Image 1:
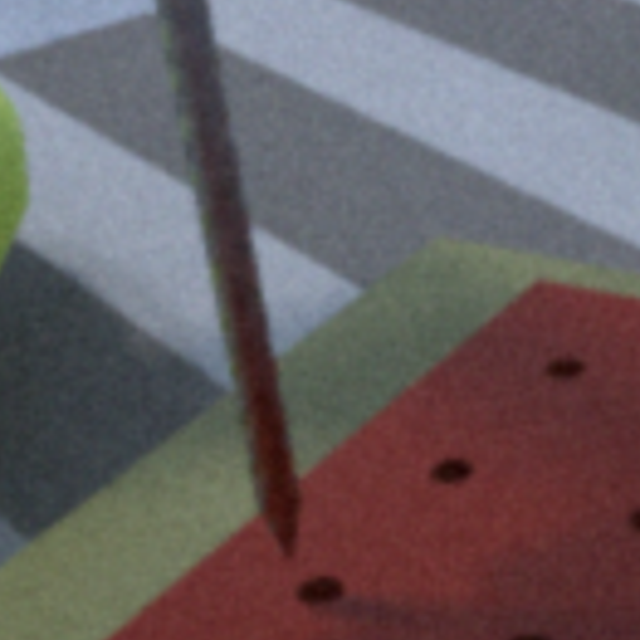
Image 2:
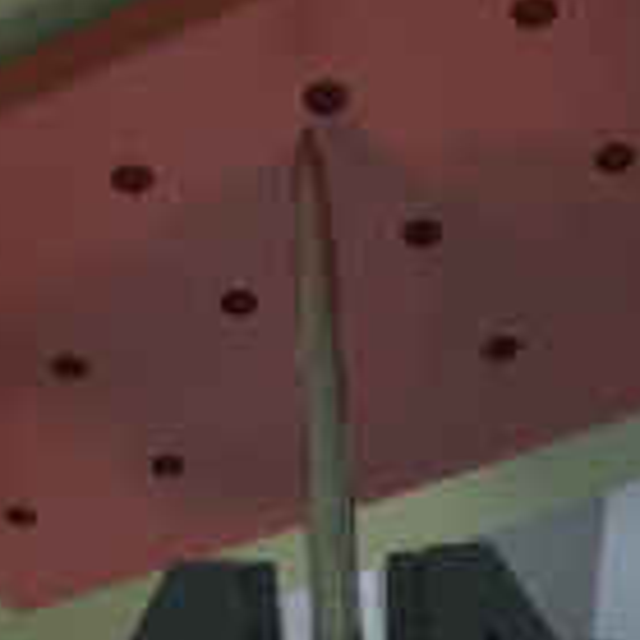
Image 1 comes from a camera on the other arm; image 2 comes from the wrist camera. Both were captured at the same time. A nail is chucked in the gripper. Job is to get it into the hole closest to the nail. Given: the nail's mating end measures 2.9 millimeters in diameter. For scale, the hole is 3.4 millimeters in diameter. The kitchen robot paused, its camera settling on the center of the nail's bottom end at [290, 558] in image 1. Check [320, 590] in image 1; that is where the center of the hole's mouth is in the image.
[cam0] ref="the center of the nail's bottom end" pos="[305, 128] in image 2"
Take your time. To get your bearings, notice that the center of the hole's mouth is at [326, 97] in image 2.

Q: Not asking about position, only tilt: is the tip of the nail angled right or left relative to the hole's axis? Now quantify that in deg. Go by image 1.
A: 0°
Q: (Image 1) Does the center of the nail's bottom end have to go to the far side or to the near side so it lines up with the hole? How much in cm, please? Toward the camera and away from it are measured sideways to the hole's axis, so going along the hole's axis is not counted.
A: Far side, 0.1 cm
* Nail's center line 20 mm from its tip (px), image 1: [237, 287]
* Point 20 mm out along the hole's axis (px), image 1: [271, 327]
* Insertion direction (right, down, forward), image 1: [0.08, 0.80, 0.60]
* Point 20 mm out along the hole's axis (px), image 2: [342, 302]
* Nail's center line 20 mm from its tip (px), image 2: [319, 340]
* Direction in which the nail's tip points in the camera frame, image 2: [0.00, -0.75, 0.66]
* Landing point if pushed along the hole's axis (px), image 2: [303, 97]
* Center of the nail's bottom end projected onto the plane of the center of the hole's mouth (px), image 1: [298, 598]
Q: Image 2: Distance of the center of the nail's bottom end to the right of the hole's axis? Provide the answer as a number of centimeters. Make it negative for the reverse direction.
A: -0.2
